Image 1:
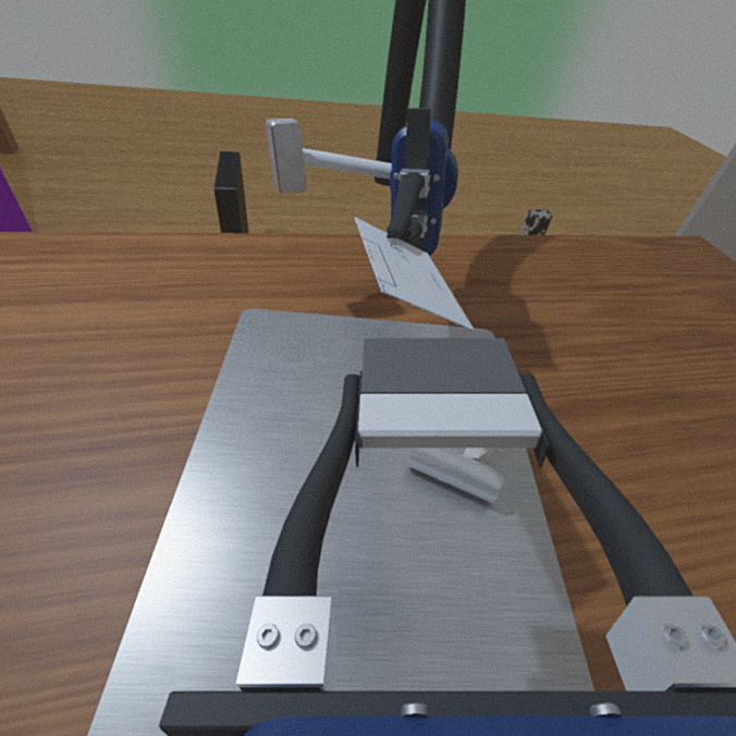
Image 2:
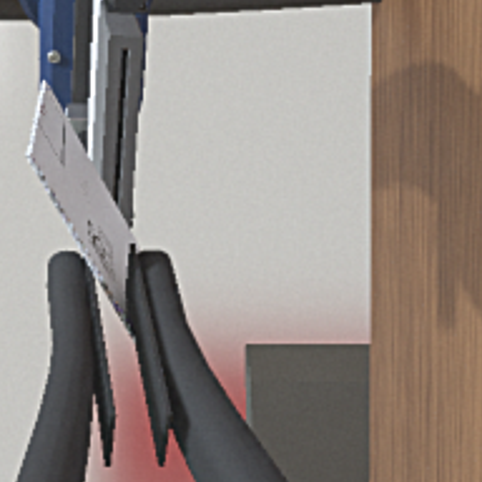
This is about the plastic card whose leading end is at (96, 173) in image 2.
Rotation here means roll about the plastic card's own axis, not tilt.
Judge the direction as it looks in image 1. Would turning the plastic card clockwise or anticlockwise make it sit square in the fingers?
anticlockwise

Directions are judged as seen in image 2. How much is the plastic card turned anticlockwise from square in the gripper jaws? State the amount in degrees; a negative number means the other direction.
30

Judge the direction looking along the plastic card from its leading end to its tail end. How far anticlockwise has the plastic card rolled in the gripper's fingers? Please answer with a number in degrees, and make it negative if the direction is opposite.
-30

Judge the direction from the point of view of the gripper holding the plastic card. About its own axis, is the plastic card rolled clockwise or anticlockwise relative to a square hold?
anticlockwise
